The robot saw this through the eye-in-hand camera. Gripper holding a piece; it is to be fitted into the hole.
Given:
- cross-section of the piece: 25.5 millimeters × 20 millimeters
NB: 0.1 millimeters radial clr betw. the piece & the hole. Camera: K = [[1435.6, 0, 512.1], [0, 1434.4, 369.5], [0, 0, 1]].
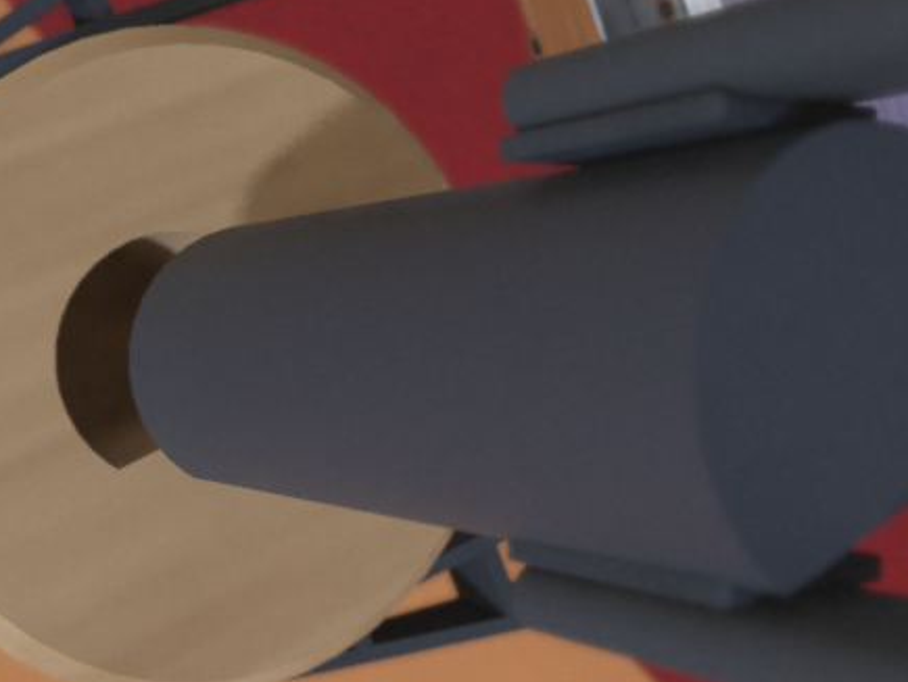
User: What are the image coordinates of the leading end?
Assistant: (260, 360)
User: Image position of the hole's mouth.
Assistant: (182, 358)
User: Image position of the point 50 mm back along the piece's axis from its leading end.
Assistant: (579, 365)
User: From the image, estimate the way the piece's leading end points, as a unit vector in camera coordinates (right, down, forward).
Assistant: [-0.56, -0.01, 0.83]
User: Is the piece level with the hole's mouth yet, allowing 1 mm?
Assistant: no
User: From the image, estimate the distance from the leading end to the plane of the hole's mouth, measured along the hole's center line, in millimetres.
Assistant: 13.5 mm
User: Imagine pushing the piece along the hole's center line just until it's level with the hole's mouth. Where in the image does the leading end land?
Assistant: (205, 358)
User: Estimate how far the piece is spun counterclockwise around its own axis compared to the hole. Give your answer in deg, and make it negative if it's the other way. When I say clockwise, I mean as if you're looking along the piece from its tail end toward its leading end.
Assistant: 0
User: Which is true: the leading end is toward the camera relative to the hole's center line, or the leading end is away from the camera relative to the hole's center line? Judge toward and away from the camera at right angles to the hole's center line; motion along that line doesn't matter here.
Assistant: away
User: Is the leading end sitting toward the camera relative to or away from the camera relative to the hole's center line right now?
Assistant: away
